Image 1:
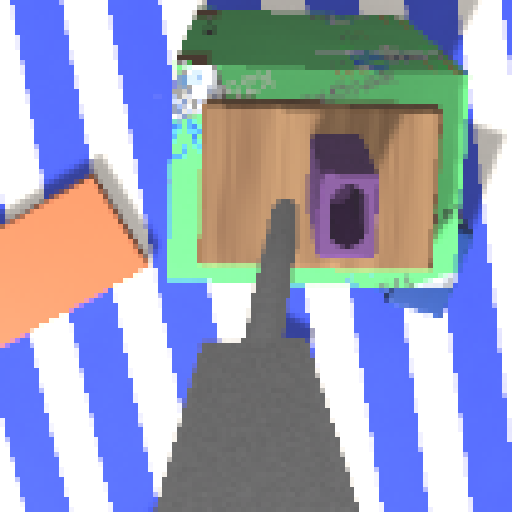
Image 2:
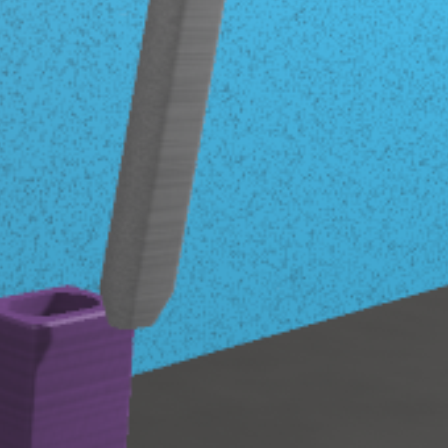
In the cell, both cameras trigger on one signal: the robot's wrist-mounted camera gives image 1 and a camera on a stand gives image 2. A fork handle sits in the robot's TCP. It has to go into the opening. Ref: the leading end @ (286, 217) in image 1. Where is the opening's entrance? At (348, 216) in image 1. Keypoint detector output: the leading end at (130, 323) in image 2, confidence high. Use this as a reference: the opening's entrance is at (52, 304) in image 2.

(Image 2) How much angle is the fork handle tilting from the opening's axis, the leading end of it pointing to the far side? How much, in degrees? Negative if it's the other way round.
1.2

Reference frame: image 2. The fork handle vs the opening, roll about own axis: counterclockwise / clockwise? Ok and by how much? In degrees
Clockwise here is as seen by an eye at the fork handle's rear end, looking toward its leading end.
3.3° counterclockwise

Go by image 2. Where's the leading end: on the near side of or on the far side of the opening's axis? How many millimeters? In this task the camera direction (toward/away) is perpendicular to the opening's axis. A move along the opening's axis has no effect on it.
8.0 mm to the near side

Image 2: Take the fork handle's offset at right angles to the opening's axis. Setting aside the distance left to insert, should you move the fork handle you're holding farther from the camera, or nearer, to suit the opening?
Farther

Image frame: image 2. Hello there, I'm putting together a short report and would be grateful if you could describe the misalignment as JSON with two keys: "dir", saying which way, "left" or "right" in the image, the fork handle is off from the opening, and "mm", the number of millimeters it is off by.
{"dir": "right", "mm": 9.3}
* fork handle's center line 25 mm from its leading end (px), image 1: (278, 262)
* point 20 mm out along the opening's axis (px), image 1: (357, 246)
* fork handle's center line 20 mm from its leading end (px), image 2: (160, 154)
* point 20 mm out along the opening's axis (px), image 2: (63, 137)
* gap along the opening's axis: 0.4 mm
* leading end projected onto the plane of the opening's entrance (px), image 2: (130, 327)
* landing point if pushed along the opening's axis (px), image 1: (286, 217)

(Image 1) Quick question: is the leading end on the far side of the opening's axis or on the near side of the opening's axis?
near side
